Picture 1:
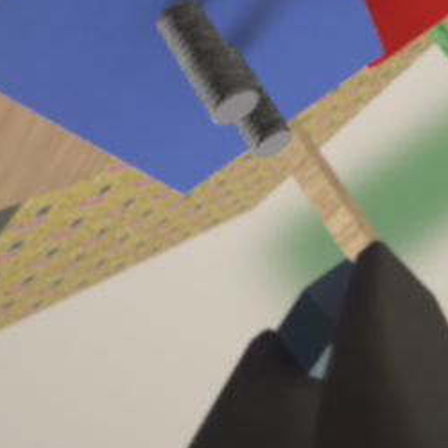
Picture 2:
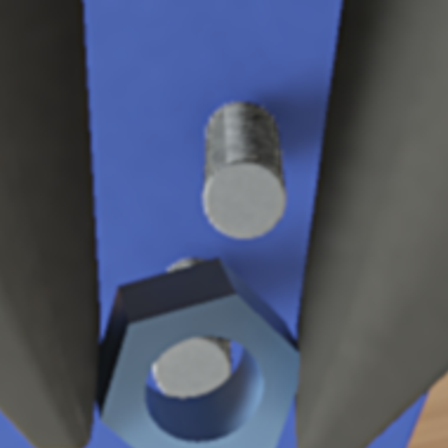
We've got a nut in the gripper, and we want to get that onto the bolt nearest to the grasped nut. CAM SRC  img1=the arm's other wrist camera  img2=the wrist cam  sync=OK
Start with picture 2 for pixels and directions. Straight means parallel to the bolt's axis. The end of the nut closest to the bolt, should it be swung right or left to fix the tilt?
It should be swung right.

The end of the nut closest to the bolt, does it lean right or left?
It leans left.

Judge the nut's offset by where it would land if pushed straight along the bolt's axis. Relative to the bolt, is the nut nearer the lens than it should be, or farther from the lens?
Farther

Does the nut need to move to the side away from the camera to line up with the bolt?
No

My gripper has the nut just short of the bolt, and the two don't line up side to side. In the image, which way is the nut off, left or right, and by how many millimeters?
Left, 6 mm

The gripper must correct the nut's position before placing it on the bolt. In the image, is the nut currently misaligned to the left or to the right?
To the left

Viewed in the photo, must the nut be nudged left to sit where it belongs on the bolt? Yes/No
No
